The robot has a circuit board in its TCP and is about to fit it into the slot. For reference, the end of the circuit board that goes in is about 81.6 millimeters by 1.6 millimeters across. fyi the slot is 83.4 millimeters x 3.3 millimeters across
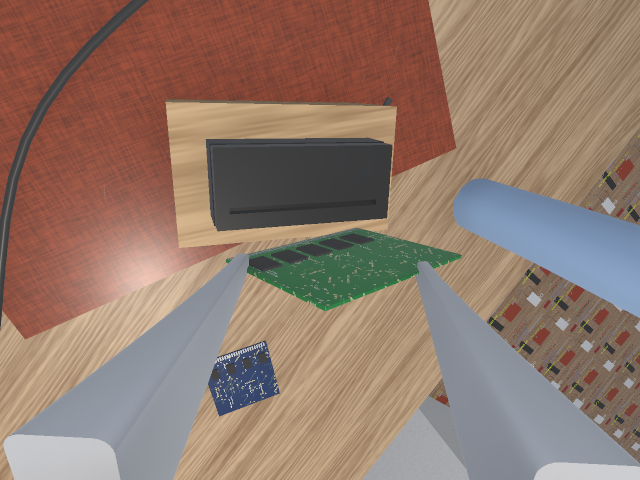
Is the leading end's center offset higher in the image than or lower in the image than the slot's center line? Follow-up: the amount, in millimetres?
11.8 mm lower

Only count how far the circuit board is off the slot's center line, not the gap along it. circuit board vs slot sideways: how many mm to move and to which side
11.3 mm, right

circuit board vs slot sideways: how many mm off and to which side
11.3 mm, left

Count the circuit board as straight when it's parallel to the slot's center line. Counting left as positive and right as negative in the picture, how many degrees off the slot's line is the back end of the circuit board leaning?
-22°

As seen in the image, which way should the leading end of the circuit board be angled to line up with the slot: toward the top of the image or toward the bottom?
top

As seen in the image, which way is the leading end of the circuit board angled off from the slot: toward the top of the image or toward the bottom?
bottom

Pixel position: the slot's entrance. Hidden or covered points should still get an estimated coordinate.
(307, 206)

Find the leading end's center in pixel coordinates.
(299, 242)

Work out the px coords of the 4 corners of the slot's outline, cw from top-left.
(230, 208), (375, 199), (375, 205), (230, 214)

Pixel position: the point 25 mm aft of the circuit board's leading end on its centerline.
(332, 254)

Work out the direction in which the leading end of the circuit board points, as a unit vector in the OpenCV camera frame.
[-0.66, -0.20, 0.72]

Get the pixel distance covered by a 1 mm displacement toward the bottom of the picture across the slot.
1.8

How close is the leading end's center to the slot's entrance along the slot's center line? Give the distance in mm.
23.1 mm

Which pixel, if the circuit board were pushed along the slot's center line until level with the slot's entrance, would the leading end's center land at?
(287, 229)
